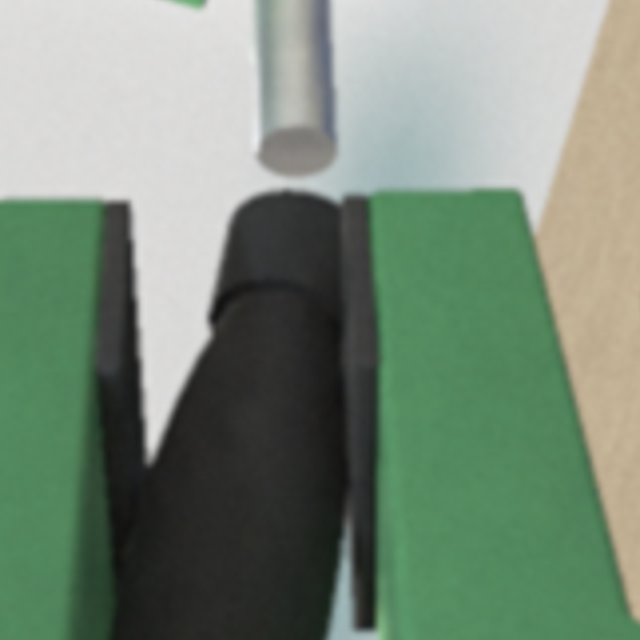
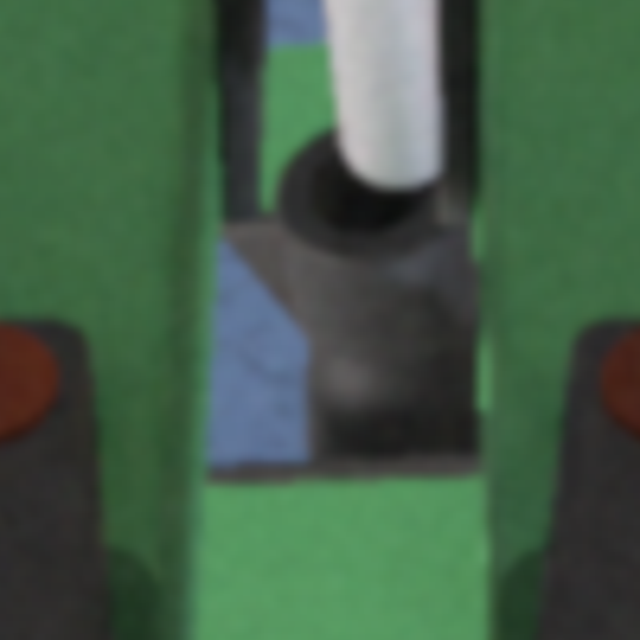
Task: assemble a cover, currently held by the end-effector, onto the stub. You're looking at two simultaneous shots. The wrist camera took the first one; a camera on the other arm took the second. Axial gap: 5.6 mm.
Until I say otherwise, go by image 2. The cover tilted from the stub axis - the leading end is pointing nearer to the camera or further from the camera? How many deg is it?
11° further
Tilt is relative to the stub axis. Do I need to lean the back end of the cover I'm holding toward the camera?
No.
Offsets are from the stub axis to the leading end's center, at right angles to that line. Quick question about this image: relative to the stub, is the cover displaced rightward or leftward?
It's displaced leftward.
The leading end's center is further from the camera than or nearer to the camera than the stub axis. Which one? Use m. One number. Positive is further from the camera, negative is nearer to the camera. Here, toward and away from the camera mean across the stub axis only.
0.0004
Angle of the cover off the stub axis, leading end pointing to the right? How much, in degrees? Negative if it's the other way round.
-4
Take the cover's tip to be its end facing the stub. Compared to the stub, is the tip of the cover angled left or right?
Left.
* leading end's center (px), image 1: (298, 236)
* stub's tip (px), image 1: (296, 152)
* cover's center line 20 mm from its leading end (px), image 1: (251, 472)
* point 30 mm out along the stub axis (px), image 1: (308, 540)
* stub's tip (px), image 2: (400, 134)
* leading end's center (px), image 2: (368, 187)
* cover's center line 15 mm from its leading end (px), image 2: (407, 370)
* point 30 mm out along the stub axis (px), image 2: (426, 407)
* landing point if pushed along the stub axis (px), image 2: (361, 130)
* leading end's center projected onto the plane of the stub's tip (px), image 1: (296, 169)
